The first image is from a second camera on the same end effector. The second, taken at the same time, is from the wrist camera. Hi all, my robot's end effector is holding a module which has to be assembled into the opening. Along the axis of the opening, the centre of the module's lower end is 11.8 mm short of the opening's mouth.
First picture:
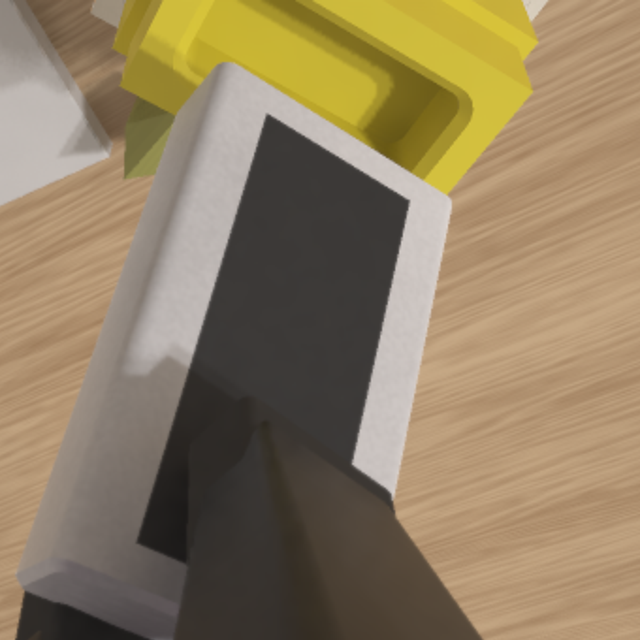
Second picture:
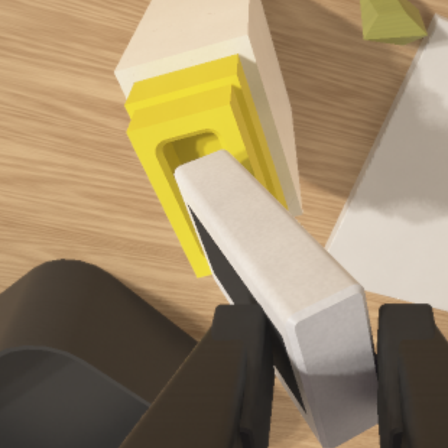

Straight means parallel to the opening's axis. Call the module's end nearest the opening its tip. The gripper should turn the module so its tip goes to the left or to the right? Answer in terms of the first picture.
So the tip goes to the left.

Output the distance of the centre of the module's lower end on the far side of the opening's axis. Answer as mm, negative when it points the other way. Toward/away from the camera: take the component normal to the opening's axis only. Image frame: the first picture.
3.1

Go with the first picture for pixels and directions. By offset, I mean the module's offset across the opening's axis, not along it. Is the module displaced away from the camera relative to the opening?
Yes

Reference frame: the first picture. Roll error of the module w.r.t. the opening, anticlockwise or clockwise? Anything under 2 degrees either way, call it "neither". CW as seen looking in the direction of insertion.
clockwise

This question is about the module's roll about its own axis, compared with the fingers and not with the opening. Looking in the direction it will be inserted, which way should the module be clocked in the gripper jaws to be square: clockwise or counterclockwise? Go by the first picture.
Clockwise

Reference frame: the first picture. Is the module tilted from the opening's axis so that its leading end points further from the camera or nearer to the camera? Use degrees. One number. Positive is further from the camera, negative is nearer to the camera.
-18.4

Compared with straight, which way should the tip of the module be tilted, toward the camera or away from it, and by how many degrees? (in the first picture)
Away from the camera, 18.4°
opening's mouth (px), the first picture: (323, 88)
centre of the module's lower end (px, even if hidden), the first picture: (316, 155)
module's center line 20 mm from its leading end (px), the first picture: (281, 283)
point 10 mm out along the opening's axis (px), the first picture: (325, 125)
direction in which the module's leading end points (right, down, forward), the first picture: [0.26, -0.88, 0.39]
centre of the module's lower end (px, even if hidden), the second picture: (220, 219)
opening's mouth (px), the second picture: (211, 200)
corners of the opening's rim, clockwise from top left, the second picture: (158, 147), (215, 132), (258, 246), (209, 258)
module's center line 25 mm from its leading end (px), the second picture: (257, 266)
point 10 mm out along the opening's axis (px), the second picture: (209, 220)
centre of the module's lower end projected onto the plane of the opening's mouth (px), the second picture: (222, 195)
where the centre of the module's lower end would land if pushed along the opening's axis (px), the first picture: (314, 111)

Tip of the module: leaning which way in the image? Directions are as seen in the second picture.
Left

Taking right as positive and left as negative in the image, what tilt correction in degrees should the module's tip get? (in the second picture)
21.0°
